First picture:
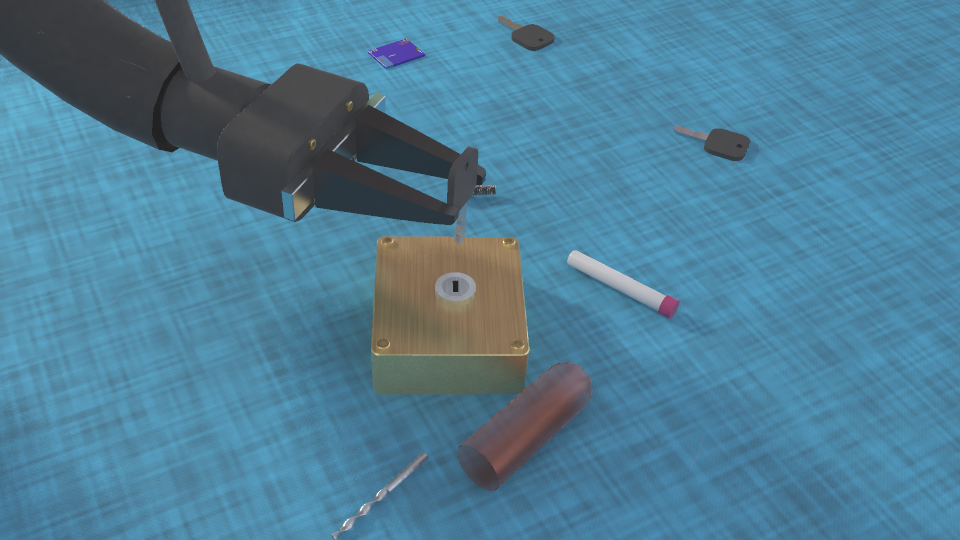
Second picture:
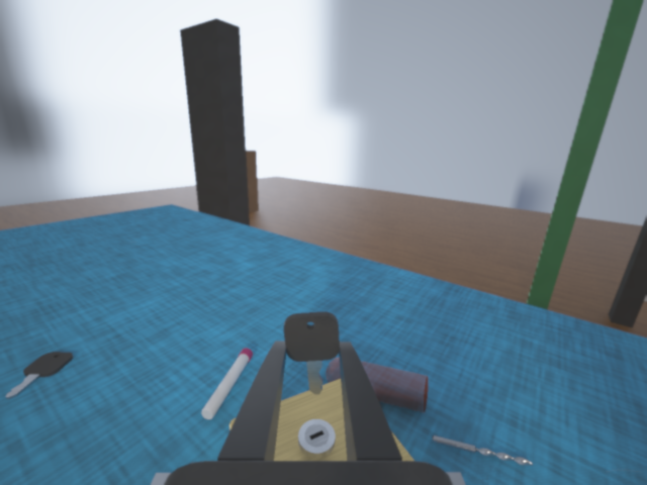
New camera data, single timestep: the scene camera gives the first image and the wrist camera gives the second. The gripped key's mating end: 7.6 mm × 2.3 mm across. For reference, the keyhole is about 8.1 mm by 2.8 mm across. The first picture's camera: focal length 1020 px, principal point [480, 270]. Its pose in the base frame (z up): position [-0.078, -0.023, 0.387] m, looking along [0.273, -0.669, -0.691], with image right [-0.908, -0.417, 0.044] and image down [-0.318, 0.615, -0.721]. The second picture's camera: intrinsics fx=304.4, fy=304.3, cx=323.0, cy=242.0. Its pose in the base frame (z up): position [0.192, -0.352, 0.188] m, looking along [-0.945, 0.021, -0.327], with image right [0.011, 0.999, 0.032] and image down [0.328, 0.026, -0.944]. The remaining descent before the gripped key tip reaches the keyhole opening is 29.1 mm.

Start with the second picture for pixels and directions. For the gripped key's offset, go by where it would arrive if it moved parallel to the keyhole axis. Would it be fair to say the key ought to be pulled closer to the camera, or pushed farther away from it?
pulled

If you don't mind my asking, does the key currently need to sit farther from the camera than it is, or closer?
closer

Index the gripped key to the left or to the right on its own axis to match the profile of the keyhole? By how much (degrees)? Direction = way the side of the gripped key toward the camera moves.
Right, 26°

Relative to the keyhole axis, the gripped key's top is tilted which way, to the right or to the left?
Left

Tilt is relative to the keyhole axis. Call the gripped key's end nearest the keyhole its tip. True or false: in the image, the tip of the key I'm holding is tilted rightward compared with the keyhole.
True

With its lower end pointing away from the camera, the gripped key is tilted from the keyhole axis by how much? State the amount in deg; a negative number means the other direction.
2

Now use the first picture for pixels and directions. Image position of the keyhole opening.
[455, 286]

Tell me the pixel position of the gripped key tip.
[459, 242]

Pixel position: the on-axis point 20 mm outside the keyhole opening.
[456, 256]

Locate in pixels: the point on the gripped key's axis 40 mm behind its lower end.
[463, 171]

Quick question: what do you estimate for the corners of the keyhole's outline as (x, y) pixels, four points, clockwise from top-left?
[452, 280], [458, 280], [458, 292], [452, 292]

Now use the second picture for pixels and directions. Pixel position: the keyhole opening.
[316, 435]

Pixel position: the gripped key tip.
[317, 392]

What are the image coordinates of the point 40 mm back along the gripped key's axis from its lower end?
[311, 329]

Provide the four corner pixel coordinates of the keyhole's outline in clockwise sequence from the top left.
[309, 436], [322, 430], [324, 434], [311, 440]

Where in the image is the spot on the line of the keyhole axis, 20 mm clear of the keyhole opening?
[317, 407]

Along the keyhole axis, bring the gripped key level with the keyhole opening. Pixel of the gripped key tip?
[315, 433]

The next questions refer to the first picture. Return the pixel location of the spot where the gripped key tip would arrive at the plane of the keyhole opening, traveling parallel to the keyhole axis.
[457, 286]
